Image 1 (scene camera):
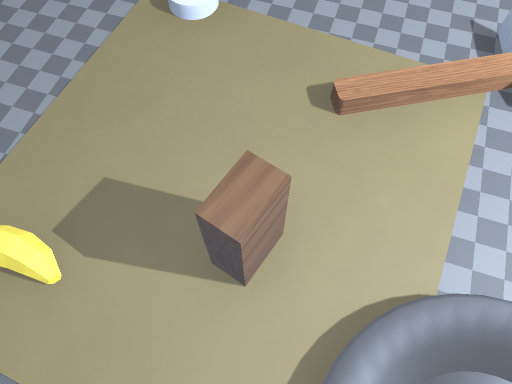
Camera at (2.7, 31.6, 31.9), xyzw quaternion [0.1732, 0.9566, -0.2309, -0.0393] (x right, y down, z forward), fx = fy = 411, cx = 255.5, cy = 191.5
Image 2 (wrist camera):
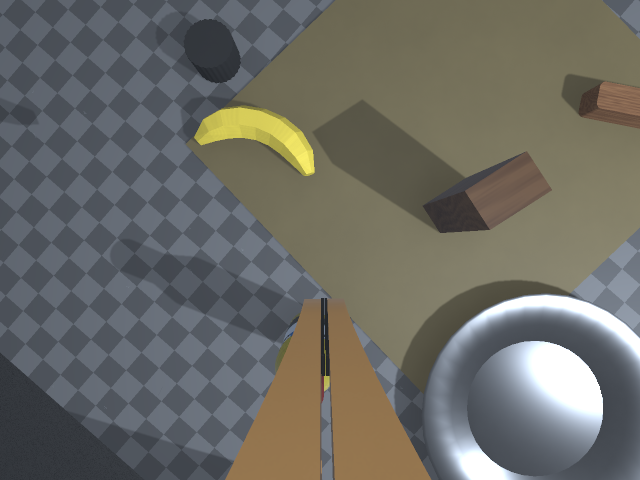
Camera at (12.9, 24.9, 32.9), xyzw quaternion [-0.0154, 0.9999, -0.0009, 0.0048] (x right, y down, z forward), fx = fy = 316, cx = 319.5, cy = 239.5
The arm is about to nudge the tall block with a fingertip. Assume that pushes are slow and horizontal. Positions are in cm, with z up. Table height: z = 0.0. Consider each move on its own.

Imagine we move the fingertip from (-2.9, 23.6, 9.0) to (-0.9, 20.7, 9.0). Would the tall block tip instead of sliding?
Yes

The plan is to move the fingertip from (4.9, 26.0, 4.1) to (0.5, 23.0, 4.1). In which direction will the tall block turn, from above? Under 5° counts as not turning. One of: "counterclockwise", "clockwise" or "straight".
counterclockwise

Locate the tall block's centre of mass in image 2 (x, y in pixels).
(475, 199)

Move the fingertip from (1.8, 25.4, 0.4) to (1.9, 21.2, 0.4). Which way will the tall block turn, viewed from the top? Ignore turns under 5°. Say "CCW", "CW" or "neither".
CW

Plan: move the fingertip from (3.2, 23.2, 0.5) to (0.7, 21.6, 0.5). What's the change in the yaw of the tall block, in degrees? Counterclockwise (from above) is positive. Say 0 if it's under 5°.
0

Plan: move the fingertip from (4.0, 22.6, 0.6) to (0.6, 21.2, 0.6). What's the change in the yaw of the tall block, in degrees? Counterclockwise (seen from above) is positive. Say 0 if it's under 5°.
0

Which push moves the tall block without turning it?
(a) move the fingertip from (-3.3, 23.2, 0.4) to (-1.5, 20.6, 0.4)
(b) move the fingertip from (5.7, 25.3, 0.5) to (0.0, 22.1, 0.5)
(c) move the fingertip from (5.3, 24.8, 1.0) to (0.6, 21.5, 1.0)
(c)
